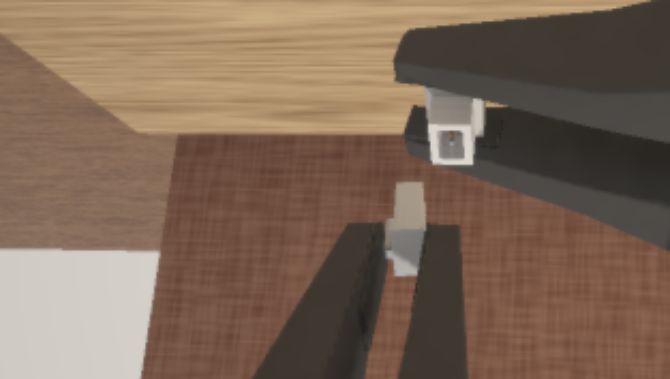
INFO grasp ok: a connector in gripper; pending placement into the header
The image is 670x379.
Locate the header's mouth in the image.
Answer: (450, 145)
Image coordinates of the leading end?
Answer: (410, 199)
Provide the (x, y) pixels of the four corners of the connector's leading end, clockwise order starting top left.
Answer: (395, 182), (422, 180), (425, 216), (399, 217)
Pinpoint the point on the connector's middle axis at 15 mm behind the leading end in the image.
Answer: (409, 248)
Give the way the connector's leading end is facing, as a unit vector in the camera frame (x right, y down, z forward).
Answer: [-0.09, -0.56, 0.82]
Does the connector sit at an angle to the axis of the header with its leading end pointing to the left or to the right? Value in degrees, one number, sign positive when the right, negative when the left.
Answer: -4
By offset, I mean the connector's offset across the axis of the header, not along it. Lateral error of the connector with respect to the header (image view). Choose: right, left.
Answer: Left
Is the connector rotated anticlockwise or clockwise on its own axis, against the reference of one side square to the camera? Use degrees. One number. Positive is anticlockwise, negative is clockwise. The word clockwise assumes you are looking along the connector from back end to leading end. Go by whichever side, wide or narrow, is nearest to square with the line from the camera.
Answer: 6
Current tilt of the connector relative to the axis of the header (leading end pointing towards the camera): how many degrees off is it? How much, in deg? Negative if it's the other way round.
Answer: -19
